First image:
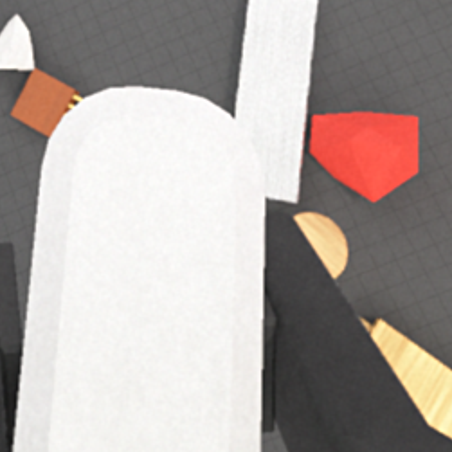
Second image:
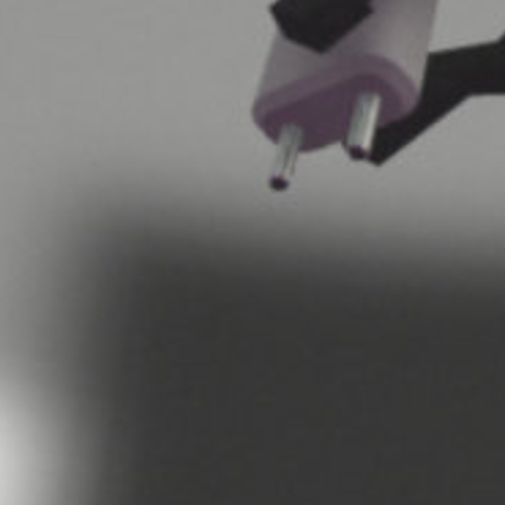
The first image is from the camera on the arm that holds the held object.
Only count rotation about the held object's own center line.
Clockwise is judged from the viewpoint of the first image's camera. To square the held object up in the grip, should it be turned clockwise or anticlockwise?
anticlockwise

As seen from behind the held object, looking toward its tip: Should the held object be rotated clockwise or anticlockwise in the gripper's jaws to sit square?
anticlockwise

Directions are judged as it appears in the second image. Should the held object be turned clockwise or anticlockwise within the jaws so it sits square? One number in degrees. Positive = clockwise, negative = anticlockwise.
12.0

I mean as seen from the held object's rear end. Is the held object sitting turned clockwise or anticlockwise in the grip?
clockwise
